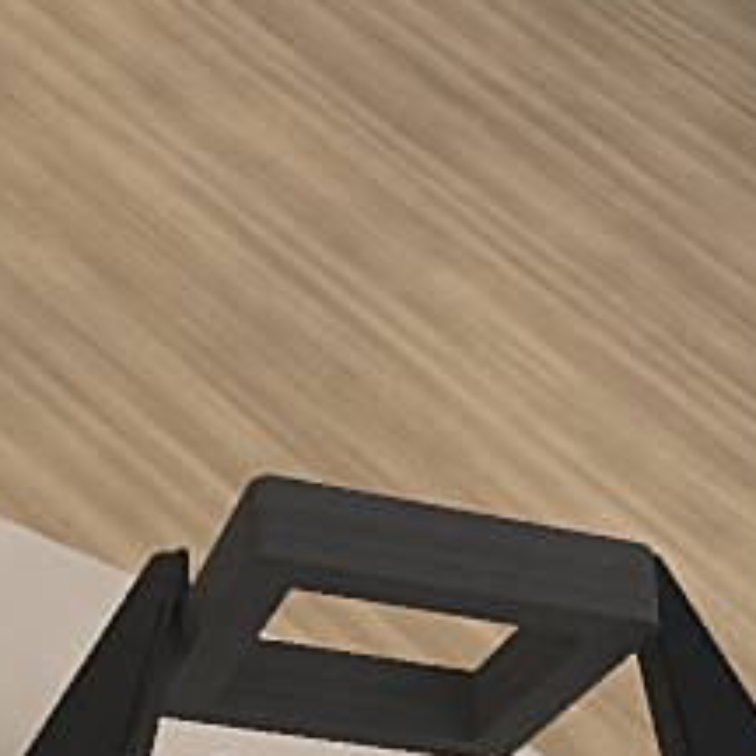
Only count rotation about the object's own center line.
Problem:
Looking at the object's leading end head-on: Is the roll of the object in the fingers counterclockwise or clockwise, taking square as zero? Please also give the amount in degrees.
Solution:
20 degrees counterclockwise
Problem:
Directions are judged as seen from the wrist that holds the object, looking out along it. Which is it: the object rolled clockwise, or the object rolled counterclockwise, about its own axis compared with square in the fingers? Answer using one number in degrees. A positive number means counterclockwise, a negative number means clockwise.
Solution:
-20
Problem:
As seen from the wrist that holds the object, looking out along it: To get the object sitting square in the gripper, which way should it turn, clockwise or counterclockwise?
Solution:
Counterclockwise
